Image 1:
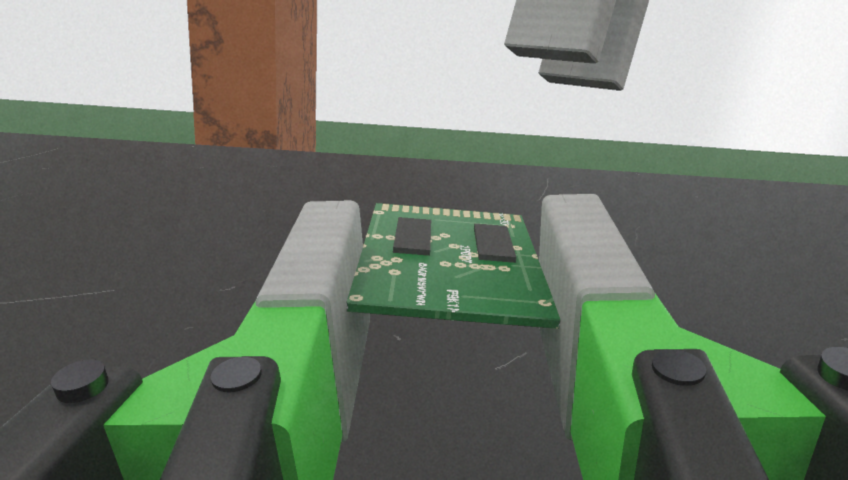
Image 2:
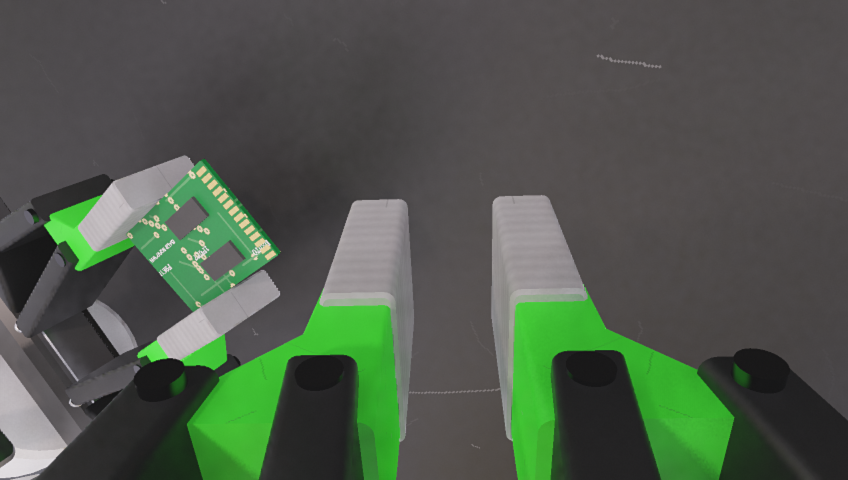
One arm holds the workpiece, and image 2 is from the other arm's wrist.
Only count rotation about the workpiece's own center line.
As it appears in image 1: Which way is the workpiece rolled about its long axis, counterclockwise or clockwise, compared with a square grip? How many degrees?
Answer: 7 degrees clockwise
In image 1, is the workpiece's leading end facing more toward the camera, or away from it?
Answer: away
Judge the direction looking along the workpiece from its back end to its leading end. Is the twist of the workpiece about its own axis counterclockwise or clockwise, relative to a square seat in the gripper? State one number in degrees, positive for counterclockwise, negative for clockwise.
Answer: -7
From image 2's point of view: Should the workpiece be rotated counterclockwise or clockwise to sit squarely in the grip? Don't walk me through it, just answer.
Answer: clockwise
